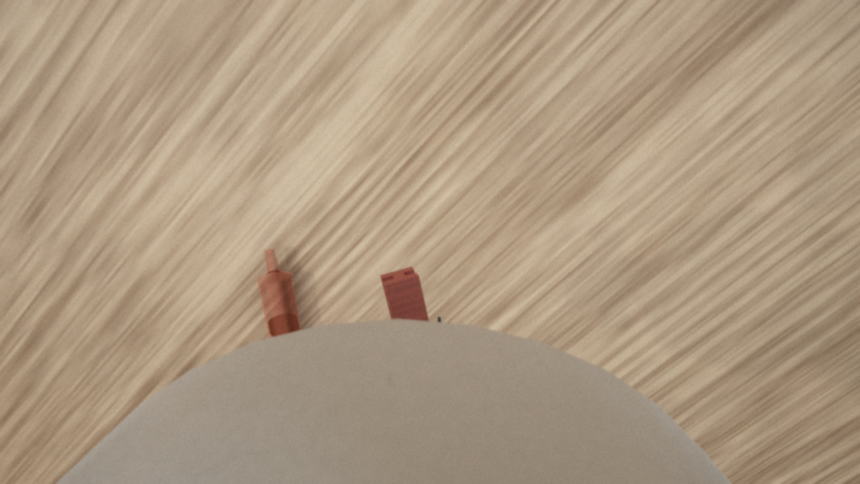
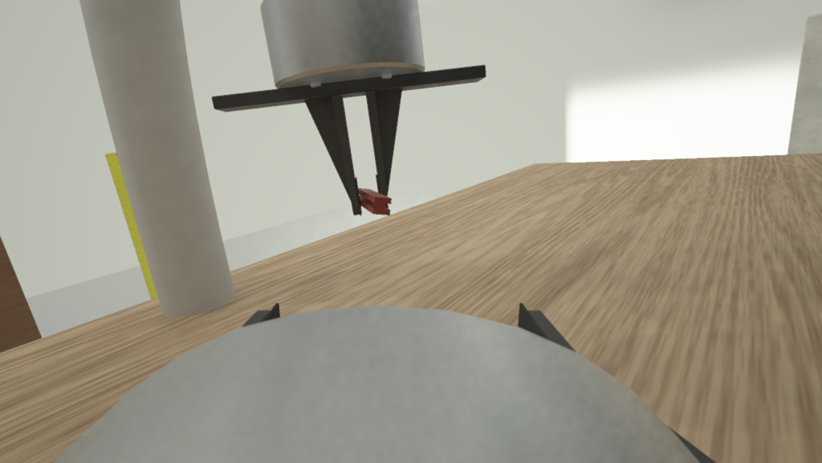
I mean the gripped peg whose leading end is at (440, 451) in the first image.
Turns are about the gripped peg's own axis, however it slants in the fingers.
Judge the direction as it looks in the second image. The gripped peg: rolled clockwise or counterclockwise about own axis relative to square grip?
Clockwise
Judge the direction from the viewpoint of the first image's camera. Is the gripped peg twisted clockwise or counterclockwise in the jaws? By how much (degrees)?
Counterclockwise, 14°
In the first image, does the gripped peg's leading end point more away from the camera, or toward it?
Away
